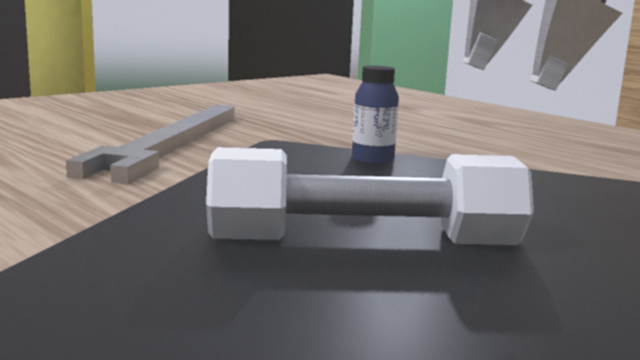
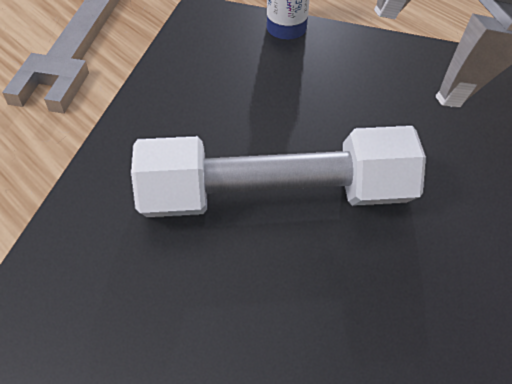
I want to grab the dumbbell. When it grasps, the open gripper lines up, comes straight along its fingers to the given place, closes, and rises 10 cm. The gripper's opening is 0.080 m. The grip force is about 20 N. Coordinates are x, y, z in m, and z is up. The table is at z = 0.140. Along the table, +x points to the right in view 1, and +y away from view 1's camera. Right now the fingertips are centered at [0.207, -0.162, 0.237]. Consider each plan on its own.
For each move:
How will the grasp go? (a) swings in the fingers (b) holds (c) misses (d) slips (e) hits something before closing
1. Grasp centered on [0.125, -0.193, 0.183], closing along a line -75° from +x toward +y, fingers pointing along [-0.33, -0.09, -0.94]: c
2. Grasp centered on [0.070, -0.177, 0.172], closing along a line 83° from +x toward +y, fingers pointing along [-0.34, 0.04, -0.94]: e
